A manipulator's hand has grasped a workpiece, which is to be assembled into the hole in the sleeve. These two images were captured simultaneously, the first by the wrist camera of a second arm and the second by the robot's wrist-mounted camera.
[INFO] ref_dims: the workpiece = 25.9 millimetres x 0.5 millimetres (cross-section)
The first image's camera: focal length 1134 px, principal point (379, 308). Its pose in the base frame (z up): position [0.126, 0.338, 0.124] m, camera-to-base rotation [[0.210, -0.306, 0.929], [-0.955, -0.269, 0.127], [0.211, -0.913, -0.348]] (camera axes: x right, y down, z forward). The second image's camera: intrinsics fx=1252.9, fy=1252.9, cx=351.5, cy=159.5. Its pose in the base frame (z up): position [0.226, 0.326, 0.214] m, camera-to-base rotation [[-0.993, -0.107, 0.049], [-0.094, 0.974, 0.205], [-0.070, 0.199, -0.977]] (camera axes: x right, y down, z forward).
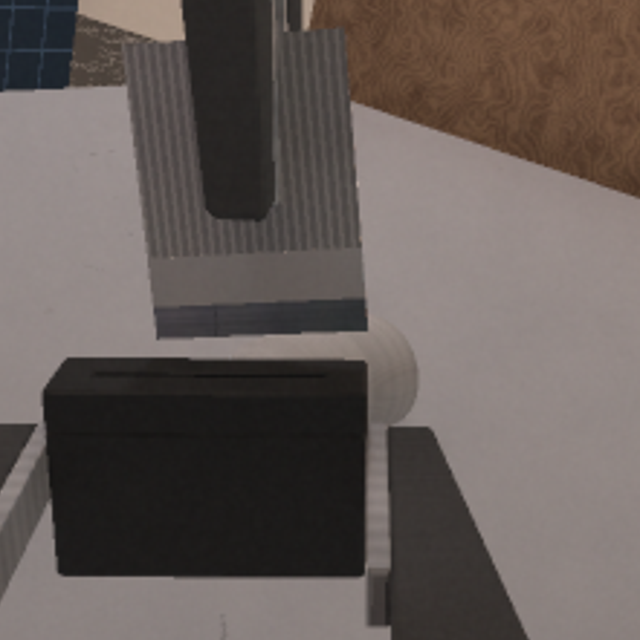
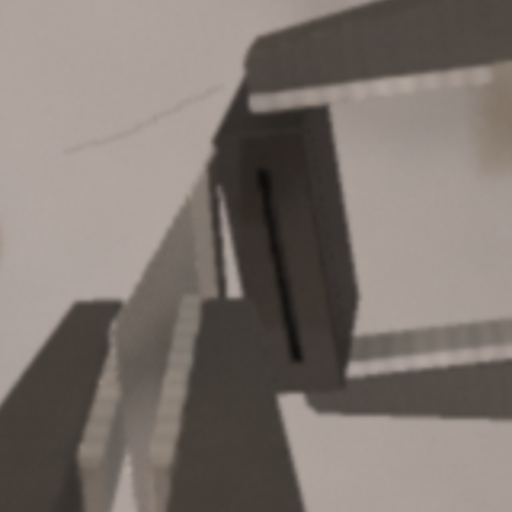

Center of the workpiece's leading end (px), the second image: (221, 244)

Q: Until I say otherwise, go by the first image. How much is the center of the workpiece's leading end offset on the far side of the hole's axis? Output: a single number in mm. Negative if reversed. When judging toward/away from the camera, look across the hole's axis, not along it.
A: 5

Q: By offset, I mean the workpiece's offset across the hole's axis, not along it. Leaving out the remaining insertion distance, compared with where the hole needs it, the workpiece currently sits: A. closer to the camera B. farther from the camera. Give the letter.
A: B
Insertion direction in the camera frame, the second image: [0.09, -0.39, 0.92]
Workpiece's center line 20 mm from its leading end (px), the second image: (172, 346)
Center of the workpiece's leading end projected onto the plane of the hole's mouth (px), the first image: (262, 356)

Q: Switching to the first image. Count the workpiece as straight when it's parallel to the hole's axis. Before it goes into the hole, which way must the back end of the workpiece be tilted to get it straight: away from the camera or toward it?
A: The back end must be tilted 6° toward the camera.

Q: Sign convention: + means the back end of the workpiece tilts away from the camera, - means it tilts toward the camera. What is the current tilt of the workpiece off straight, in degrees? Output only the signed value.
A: +6
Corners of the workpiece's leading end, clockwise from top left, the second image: (212, 153), (216, 154), (230, 328), (226, 328)
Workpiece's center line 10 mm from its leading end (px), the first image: (253, 252)

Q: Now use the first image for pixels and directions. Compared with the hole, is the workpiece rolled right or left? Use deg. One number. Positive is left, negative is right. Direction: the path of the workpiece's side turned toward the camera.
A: 8
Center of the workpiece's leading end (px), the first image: (261, 334)

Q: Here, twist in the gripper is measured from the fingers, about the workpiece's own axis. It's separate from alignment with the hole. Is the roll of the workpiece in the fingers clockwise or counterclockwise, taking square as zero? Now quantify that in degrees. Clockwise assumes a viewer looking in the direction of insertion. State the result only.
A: 1° counterclockwise
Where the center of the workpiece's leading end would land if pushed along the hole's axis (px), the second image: (226, 234)
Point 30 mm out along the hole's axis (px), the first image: (201, 114)

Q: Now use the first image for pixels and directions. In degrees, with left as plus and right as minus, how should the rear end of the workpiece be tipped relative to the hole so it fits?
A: -4°

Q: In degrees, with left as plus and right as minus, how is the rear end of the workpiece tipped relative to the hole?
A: +4°
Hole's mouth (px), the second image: (280, 269)
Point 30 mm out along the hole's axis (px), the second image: (238, 410)
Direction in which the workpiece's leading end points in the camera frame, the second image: [0.17, -0.48, 0.86]
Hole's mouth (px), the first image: (210, 374)

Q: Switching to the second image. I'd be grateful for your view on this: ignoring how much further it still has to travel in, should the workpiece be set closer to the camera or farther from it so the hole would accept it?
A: farther

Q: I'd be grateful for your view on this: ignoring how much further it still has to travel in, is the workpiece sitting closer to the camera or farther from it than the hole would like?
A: closer
